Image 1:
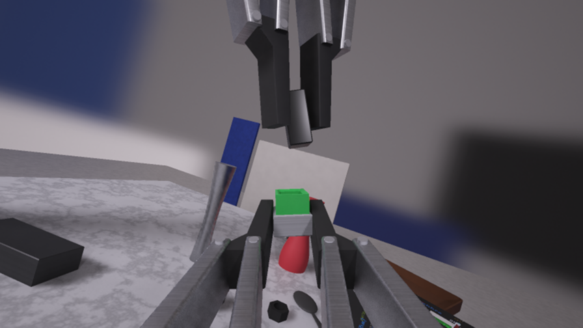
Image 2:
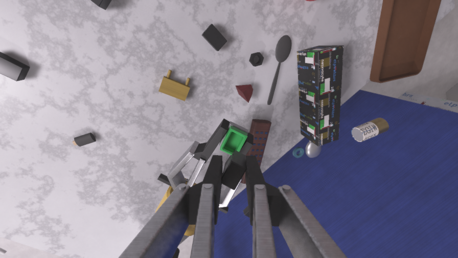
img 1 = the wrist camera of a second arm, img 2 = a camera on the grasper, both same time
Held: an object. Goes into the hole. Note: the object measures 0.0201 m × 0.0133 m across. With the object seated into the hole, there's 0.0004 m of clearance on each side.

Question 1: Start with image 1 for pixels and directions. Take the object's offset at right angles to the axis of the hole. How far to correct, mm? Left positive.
6 mm
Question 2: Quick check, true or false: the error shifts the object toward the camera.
True
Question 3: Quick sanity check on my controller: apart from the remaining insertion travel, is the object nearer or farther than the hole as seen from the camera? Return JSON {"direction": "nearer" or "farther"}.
{"direction": "nearer"}
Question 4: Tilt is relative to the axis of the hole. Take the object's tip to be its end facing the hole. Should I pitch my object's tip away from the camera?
Yes.
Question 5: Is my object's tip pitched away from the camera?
No.
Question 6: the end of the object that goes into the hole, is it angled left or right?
right
